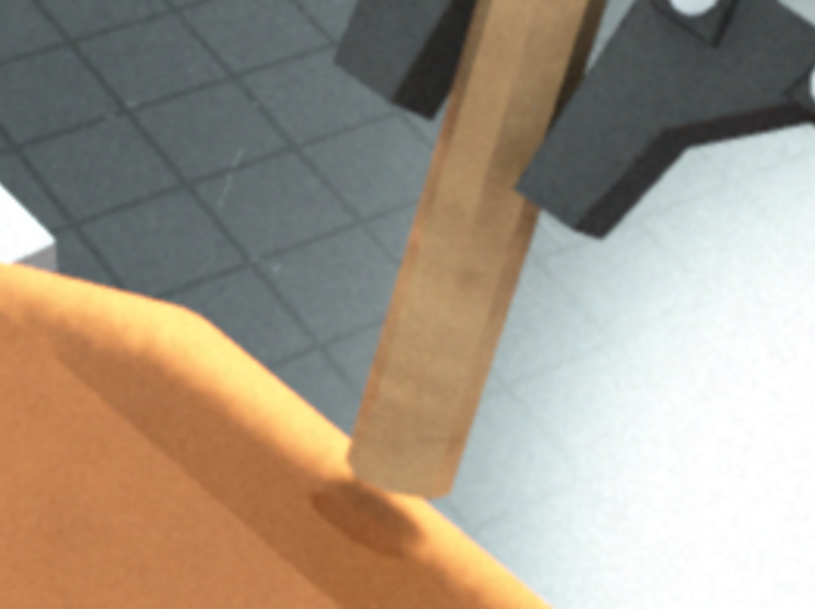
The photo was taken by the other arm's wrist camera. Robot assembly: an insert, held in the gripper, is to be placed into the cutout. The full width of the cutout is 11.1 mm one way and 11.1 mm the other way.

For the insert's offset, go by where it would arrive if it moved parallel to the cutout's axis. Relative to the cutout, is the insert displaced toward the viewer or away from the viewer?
Away from the viewer
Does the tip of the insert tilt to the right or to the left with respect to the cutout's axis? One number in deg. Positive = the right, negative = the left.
16
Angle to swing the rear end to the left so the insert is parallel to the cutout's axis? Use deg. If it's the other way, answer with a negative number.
-16
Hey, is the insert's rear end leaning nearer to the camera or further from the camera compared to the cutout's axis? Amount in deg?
Nearer, 6°
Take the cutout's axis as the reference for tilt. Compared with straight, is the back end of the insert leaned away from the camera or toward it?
Toward the camera
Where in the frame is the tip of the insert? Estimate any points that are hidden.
[397, 476]
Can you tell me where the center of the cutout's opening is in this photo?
[357, 525]
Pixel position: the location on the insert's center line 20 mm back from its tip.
[453, 293]
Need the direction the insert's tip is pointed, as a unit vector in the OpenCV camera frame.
[-0.27, 0.86, 0.43]
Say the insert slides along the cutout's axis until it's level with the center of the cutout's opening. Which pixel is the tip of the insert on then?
[379, 503]
